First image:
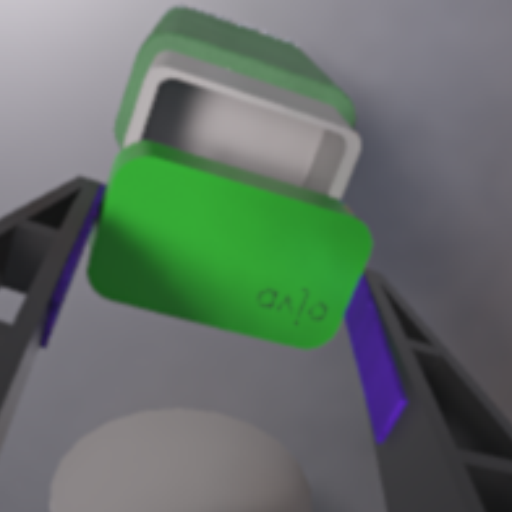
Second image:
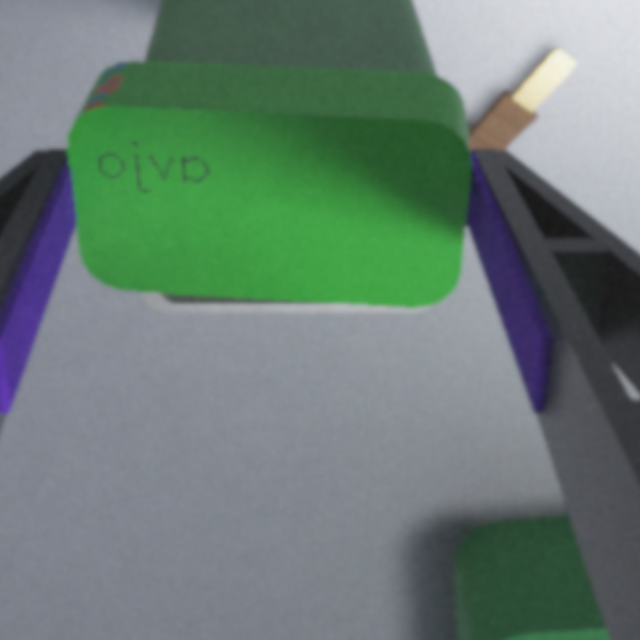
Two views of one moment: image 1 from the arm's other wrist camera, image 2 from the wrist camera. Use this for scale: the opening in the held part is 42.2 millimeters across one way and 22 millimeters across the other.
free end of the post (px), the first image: (240, 152)
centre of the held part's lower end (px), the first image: (222, 235)
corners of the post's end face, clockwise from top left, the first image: (150, 62), (366, 135), (324, 237), (115, 170)
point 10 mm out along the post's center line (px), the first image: (243, 167)
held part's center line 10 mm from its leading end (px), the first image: (230, 255)
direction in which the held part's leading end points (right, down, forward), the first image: [-0.14, -0.30, 0.94]
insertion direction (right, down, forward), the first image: [-0.03, -0.33, 0.94]
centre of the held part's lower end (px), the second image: (276, 158)
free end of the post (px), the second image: (290, 247)
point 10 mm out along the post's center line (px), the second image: (290, 290)
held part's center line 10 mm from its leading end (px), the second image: (268, 201)
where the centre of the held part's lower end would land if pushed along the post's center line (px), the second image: (276, 147)
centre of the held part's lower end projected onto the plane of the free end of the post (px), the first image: (222, 230)

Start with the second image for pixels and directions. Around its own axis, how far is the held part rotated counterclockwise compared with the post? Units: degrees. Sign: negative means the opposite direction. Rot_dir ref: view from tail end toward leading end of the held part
0

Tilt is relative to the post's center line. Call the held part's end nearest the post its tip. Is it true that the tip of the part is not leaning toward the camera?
No

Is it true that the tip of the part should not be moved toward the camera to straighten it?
Yes

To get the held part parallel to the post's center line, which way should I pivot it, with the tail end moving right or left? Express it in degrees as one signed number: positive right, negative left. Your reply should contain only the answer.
5

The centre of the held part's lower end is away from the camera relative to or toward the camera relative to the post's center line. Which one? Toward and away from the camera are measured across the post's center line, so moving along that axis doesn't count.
toward

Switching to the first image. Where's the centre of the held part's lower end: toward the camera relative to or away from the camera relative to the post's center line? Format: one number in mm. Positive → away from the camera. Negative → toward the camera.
15

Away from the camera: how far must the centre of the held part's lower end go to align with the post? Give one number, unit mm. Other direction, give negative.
-15
